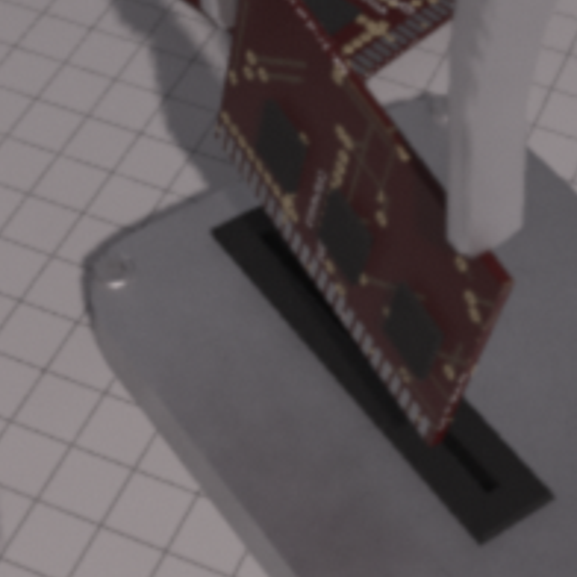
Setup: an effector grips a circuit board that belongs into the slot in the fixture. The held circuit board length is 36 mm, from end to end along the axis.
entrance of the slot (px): [371, 351]
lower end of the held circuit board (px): [322, 282]
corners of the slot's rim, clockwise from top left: [259, 235], [270, 229], [498, 482], [486, 490]
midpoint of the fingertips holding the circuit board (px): [349, 120]
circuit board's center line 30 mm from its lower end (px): [364, 136]
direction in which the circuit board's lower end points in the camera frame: [-0.16, 0.58, 0.80]
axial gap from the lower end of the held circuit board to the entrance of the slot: 15 mm
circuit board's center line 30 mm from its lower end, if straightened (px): [331, 105]
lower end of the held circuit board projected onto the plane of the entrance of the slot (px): [318, 359]
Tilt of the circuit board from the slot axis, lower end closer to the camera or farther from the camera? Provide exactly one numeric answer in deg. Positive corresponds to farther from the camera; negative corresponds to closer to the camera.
7.5
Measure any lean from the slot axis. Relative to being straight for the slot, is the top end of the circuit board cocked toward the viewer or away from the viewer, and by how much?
Toward the viewer, 7.5°
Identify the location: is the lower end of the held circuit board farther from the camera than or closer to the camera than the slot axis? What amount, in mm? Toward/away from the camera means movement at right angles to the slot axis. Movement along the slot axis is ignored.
closer, 2 mm
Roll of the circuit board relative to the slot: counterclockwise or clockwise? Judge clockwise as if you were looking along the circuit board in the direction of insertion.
clockwise
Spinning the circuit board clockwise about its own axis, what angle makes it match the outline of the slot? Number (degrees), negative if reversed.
-2.1
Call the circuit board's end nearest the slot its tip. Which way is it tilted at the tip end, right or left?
left
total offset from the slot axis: 7 mm
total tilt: 10.6 degrees
